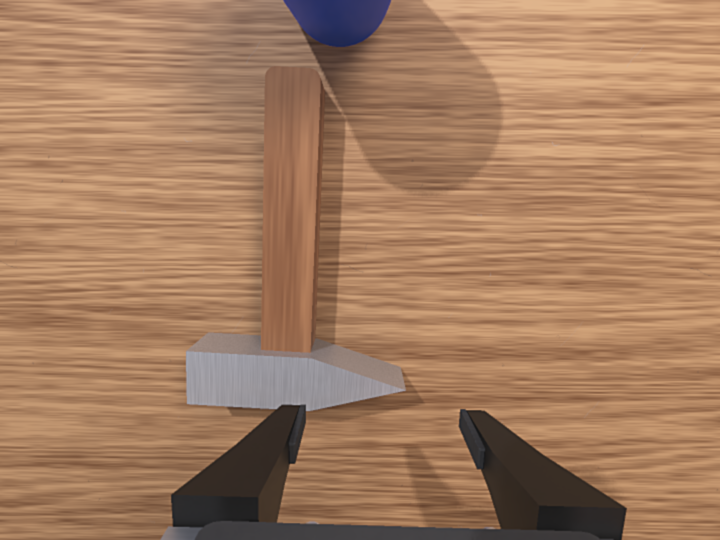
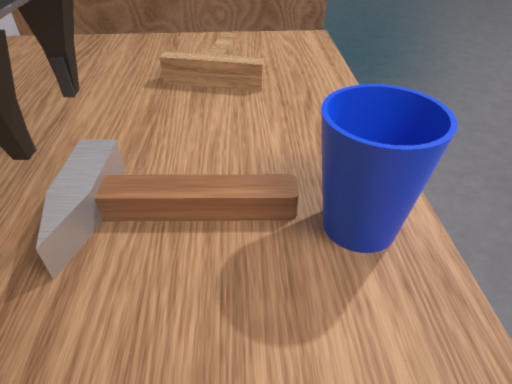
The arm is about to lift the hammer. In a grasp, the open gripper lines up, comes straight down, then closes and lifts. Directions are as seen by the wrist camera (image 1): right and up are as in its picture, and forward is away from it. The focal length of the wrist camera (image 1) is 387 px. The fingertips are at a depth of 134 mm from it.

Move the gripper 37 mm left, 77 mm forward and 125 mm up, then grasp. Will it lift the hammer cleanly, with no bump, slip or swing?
No.

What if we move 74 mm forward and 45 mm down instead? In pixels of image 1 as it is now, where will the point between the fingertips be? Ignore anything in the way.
(374, 448)

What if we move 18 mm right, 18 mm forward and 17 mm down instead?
(424, 441)
